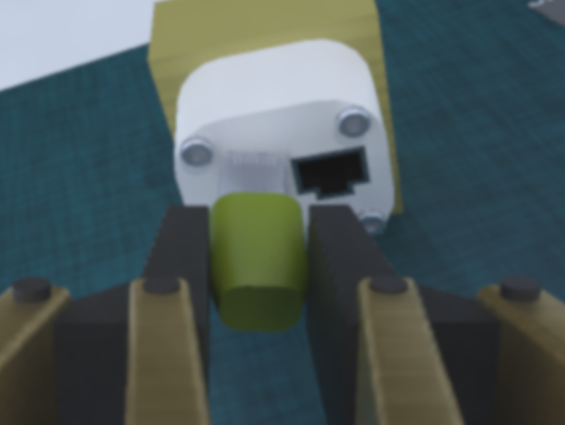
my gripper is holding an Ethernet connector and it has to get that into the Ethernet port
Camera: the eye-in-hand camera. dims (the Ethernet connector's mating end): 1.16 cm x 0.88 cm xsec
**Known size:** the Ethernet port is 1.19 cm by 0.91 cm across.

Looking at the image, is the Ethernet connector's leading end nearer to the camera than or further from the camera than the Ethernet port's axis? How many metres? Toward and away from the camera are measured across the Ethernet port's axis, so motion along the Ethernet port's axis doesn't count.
Nearer, 0.0039 m
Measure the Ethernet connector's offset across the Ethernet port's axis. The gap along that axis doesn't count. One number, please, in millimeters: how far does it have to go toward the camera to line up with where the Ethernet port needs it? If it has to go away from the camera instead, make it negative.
-3.9 mm
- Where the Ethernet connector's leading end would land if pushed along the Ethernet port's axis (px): (252, 163)
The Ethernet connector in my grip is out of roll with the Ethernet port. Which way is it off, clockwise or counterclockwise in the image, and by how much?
Clockwise, by 15°.
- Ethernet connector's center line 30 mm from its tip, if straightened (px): (259, 278)
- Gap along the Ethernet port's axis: 0.0009 m
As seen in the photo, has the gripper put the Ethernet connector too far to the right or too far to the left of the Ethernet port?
It has put it too far to the left.
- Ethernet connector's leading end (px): (252, 166)
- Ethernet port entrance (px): (330, 170)
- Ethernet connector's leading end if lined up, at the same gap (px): (331, 173)
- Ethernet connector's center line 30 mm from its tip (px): (259, 278)
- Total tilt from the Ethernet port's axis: 0°
